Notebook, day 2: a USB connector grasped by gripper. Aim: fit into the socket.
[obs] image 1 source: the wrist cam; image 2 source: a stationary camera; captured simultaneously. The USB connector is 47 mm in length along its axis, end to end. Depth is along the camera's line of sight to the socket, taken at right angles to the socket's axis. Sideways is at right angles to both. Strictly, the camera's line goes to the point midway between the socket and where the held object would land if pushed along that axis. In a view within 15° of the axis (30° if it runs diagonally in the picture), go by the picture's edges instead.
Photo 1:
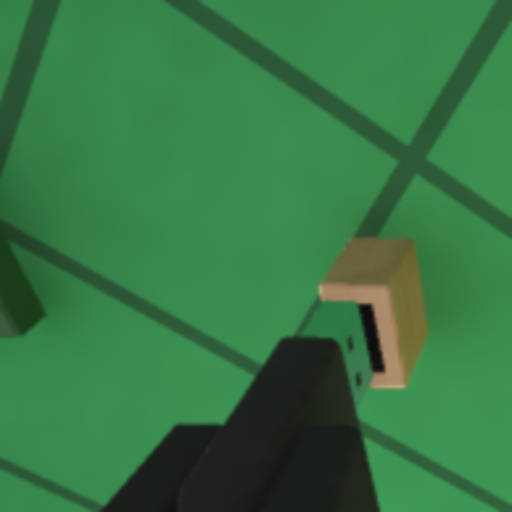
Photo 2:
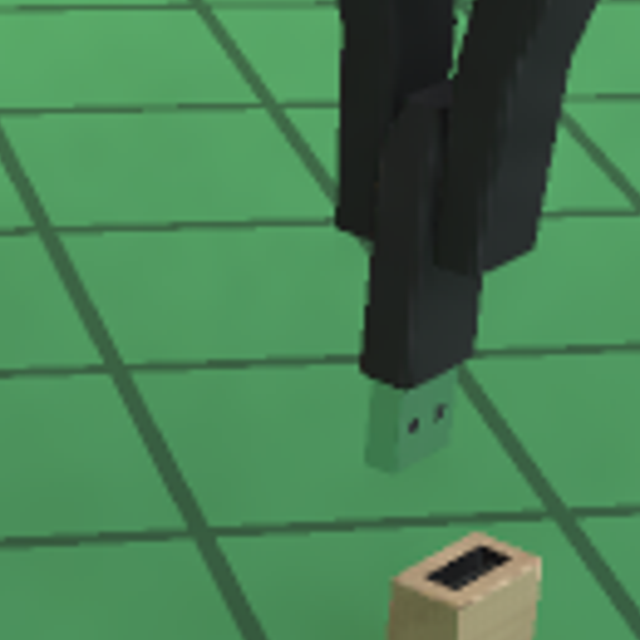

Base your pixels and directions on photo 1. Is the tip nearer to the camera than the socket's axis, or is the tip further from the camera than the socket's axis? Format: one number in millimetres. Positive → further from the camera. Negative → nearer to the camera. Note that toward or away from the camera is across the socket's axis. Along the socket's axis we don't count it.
-11
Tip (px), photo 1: (349,339)
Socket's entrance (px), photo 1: (363,339)
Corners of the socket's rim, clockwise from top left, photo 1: (339,302), (372,303), (386,373), (355,373)
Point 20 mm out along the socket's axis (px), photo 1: (325,410)
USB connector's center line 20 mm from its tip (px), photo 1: (302,424)
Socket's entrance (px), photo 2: (468,567)
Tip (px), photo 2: (406,455)
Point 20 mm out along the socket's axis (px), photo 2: (485,422)
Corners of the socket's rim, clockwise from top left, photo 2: (422,577), (480,544), (513,558), (455,591)
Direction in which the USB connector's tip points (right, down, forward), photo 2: [-0.07, 0.90, 0.42]
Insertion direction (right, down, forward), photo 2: [-0.07, 0.90, 0.42]
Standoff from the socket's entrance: 17 mm
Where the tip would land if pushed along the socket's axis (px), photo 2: (393,581)
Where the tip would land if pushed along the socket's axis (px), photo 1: (381,281)
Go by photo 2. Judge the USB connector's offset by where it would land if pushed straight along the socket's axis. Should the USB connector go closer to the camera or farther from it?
Farther
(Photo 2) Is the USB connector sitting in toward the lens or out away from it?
in
